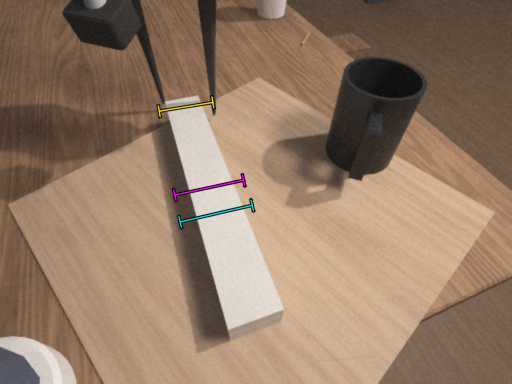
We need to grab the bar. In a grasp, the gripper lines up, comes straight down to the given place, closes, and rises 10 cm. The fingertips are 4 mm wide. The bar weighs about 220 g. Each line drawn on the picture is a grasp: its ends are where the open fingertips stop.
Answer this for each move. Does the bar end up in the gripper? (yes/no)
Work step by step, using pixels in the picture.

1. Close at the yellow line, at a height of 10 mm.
Open fingertips: (159, 111) and (212, 102)
Way in: clear.
Between the pads: nothing. They close 4 mm to the side of it.
Answer: no
